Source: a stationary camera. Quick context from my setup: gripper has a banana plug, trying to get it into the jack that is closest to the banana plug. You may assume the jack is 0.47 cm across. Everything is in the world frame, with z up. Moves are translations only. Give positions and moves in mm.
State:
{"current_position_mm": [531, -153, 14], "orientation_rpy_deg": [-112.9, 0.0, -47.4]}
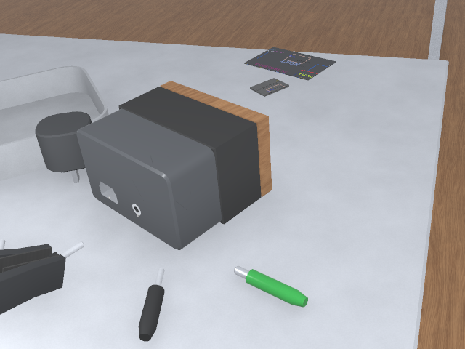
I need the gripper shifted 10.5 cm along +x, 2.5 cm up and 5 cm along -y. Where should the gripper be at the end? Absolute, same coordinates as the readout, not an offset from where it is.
[636, -203, 39]
